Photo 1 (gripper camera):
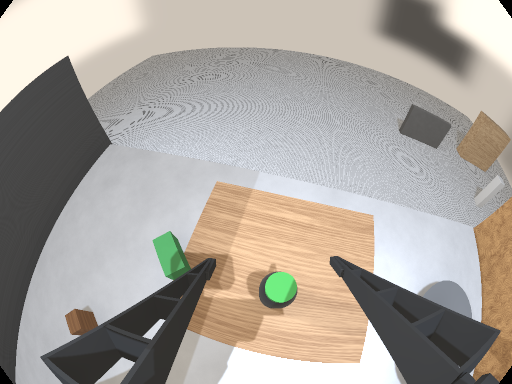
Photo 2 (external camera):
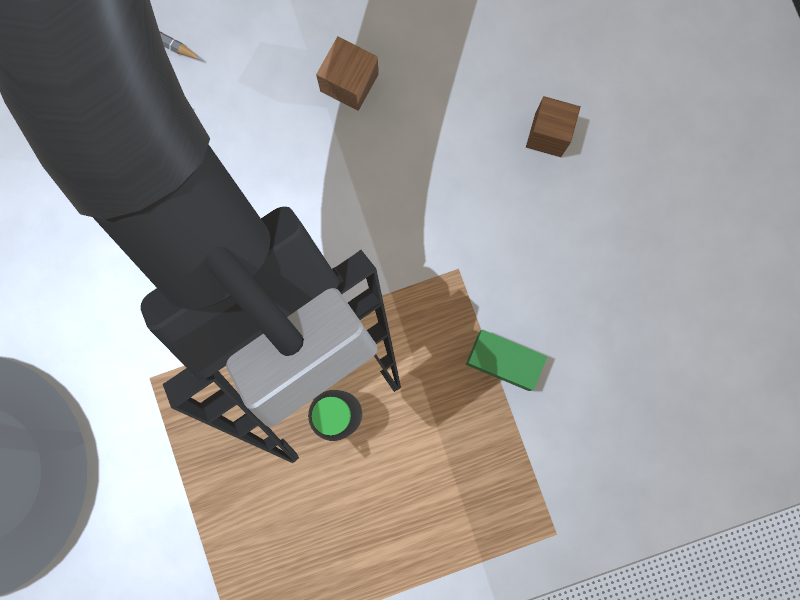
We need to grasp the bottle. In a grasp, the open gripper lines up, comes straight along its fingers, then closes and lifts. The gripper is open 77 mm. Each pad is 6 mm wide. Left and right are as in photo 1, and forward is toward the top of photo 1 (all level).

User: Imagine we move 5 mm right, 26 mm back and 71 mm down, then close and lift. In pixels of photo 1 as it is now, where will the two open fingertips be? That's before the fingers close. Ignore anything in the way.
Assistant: [234, 303] and [313, 301]

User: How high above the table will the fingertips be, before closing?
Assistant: 62 mm

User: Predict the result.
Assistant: It slips out as the fingers close.

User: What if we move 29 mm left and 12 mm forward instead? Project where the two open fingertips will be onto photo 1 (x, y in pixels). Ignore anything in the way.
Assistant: [178, 243] and [286, 246]

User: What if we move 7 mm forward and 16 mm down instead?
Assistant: [221, 258] and [321, 256]

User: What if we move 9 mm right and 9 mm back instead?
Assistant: [228, 275] and [342, 270]

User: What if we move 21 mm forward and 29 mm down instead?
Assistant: [225, 246] and [315, 245]
